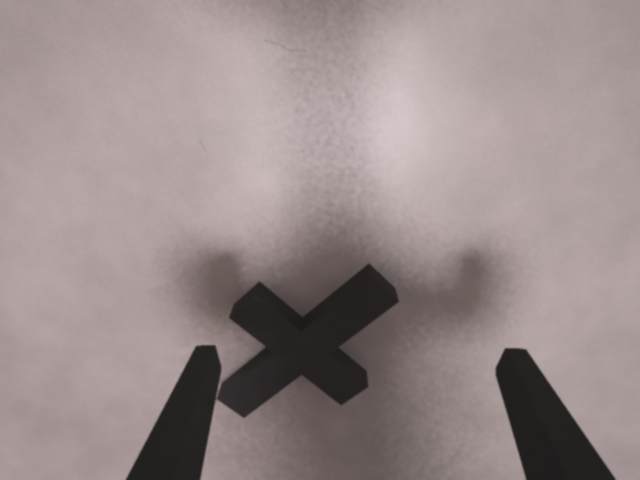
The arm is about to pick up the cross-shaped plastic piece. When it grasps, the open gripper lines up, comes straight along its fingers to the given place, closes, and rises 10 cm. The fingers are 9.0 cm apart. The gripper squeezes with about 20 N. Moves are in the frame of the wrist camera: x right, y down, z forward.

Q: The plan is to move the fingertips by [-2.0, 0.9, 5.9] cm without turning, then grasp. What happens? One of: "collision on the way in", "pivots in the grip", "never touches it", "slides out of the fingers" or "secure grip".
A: secure grip

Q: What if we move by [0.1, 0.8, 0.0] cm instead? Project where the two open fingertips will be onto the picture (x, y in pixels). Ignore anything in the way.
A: [221, 381] and [503, 384]
